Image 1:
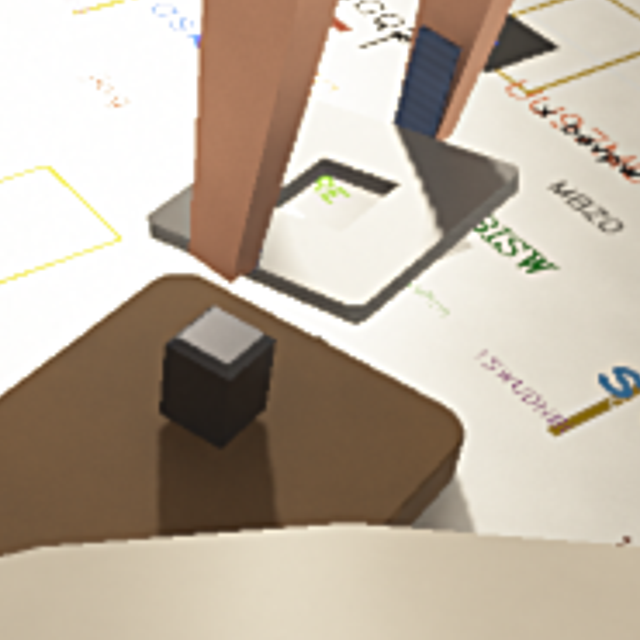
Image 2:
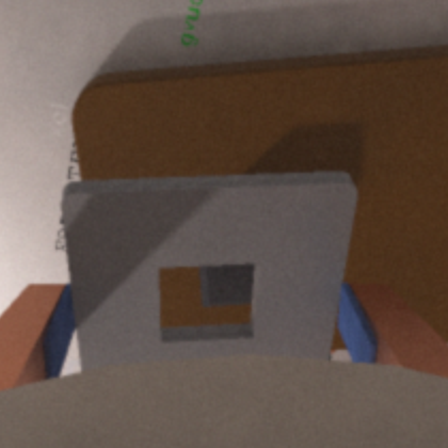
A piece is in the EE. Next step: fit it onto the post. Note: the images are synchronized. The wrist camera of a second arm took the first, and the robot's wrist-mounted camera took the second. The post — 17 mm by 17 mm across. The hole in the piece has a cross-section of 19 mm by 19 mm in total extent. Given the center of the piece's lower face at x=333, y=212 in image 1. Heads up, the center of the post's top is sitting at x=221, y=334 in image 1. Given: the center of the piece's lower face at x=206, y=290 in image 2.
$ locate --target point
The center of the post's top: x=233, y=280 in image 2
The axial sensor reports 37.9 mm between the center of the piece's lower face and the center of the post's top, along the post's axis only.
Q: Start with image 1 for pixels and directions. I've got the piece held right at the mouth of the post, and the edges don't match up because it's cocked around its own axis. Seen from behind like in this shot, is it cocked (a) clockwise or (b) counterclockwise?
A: a
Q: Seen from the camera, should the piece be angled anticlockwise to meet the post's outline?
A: Yes
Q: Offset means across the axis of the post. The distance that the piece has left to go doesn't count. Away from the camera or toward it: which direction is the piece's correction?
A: Away from the camera.
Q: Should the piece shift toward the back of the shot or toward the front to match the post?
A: Toward the back
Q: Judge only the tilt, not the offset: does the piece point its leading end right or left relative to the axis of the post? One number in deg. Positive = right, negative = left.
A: 11
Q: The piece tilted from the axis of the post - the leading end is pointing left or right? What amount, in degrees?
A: Right, 11°
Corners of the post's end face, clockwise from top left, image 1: x=178, y=336, x=215, y=306, x=264, y=333, x=228, y=364
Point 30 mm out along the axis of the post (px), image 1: x=234, y=221
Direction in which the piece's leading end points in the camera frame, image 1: [0.11, 0.75, 0.65]
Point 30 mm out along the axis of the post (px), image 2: x=239, y=342
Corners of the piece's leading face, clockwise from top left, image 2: x=60, y=180, x=353, y=169, x=319, y=375, x=85, y=388
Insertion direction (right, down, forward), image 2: [0.00, -0.48, 0.87]
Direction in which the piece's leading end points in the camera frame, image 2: [-0.09, -0.63, 0.77]
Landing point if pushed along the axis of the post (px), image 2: x=203, y=216
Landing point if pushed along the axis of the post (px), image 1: x=308, y=358
